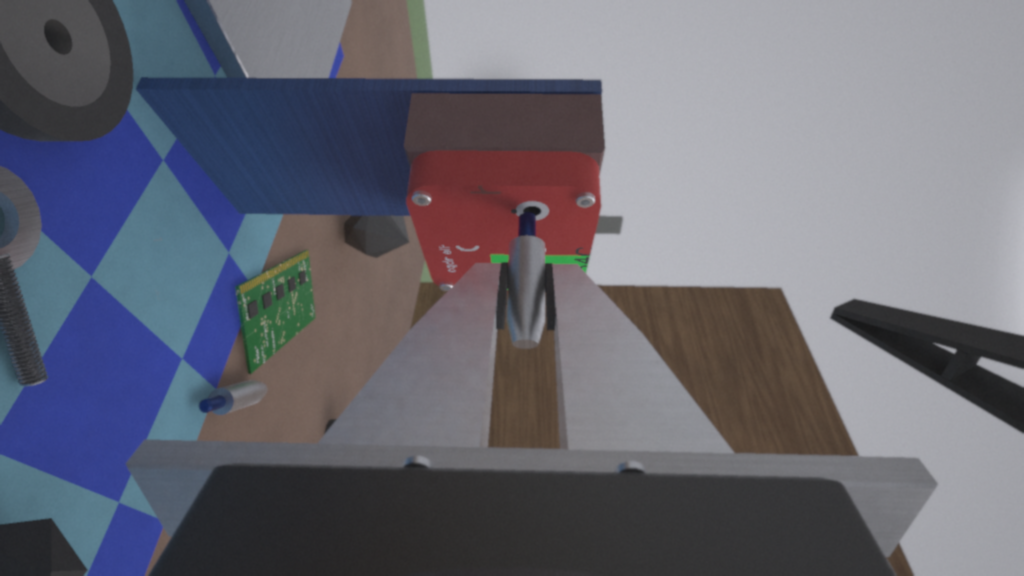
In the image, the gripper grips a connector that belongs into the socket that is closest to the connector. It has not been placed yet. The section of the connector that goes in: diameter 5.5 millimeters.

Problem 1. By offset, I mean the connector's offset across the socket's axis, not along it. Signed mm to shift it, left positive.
-2 mm
